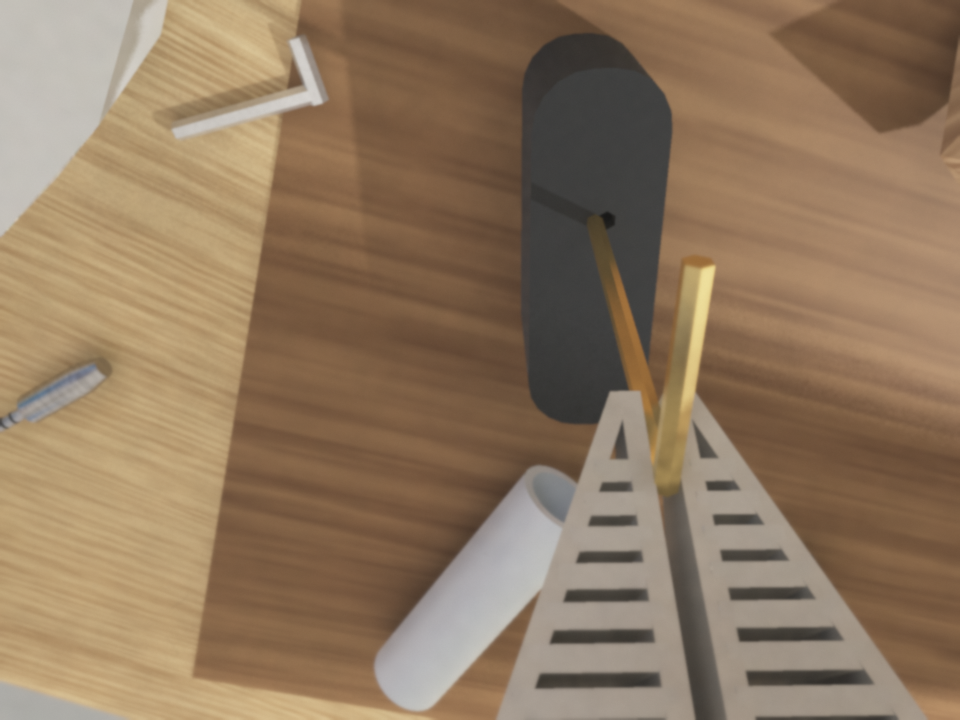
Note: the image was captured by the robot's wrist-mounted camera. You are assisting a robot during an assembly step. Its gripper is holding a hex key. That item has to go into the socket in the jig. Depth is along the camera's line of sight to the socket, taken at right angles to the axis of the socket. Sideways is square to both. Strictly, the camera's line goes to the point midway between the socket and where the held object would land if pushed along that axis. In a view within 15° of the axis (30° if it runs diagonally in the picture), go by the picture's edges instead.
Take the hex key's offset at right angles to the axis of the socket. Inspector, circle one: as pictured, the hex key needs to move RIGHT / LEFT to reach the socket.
Right

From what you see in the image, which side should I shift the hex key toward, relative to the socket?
The right
